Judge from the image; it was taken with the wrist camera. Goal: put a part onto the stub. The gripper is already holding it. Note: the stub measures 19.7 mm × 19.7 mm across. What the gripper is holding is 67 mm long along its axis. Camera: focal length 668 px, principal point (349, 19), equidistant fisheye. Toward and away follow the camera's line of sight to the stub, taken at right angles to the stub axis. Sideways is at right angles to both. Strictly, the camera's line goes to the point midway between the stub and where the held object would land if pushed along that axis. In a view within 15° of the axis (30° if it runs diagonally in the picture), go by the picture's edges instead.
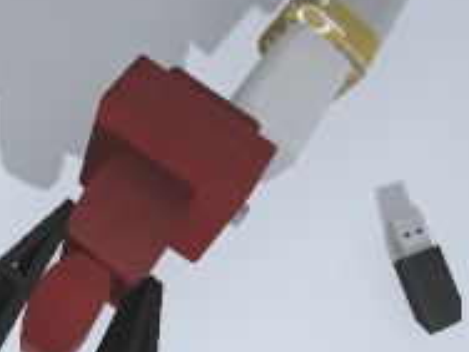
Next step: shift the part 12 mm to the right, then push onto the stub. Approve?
Not yet. Twist the part 9° clockwise, as seen from its back end. Then make that move, and slide it straight on.
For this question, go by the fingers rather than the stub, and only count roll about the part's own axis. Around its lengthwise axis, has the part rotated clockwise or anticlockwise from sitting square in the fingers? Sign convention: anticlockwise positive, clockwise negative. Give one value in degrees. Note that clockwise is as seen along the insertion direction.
18
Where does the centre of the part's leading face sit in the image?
(203, 120)
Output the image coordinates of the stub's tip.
(248, 147)
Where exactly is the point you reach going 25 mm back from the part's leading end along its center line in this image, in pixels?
(146, 197)
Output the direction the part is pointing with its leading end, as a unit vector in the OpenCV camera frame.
[0.35, -0.56, 0.75]
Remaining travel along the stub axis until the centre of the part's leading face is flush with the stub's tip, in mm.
2 mm
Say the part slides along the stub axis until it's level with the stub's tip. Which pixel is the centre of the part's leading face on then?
(206, 115)
